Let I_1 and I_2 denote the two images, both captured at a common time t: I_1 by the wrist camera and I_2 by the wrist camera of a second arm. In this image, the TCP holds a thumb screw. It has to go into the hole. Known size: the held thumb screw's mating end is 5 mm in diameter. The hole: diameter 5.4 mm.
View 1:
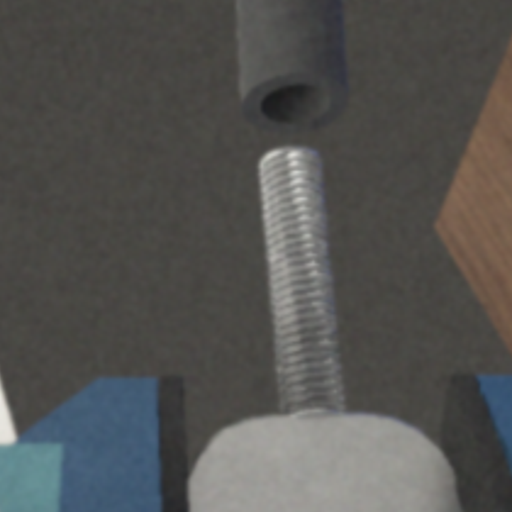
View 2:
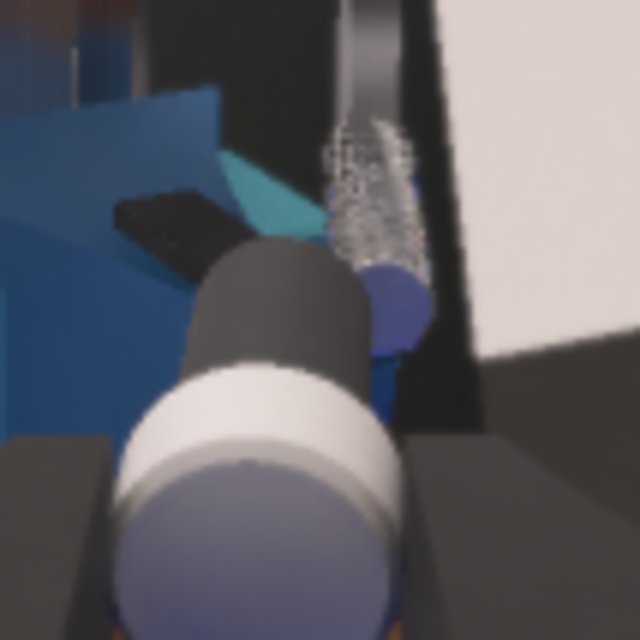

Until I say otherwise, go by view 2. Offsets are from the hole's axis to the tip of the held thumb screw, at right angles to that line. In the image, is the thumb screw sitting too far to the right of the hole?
Yes
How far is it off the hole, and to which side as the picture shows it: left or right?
5 mm to the right
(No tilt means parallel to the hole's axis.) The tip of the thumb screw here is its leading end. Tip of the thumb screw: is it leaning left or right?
Right.
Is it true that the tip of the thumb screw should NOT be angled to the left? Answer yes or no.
no
